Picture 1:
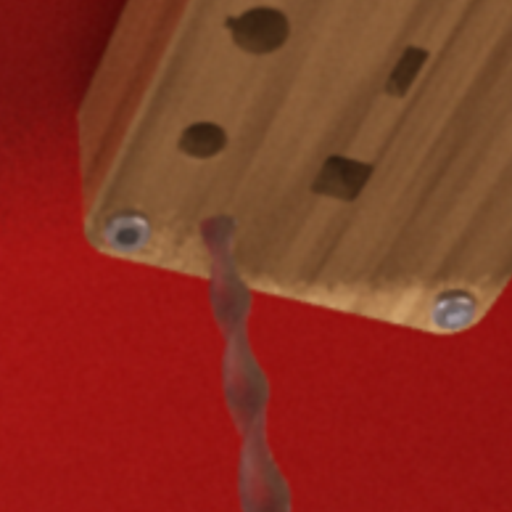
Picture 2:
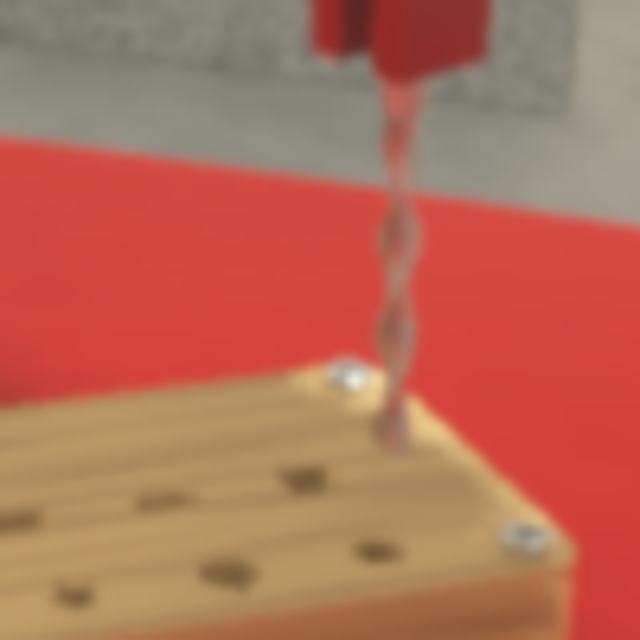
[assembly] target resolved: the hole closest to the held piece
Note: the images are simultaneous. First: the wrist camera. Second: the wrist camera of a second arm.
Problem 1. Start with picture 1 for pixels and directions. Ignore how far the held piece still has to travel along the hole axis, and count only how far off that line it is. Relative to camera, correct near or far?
Near
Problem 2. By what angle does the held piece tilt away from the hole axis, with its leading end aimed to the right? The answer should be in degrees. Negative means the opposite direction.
1
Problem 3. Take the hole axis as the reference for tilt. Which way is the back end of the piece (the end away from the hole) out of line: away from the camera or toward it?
Toward it
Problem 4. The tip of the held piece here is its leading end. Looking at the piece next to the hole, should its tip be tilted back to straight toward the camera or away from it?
Its tip should be tilted back toward the camera.
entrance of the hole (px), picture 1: [203, 142]
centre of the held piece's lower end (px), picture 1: [217, 222]
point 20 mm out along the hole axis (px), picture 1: [228, 269]
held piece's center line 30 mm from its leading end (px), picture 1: [259, 460]
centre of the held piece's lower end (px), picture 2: [390, 446]
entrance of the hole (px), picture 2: [379, 550]
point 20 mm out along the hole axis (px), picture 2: [389, 383]
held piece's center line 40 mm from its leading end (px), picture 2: [402, 101]
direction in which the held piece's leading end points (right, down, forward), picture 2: [0.03, 0.84, 0.53]
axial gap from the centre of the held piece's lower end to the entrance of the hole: 12 mm
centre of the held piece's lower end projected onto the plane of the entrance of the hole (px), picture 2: [384, 548]
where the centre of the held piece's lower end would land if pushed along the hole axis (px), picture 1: [203, 147]
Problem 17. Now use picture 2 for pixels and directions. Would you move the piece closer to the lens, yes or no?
Yes
